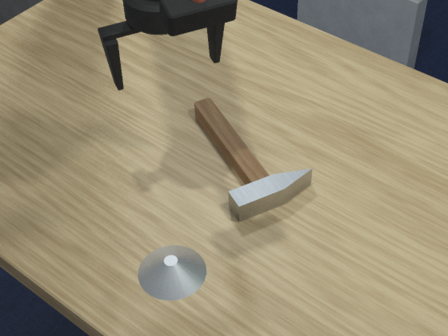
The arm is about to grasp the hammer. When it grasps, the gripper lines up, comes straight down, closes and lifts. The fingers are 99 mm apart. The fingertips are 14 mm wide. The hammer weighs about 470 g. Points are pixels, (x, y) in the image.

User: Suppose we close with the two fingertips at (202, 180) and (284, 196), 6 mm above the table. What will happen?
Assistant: A finger hits the hammer on the way in.
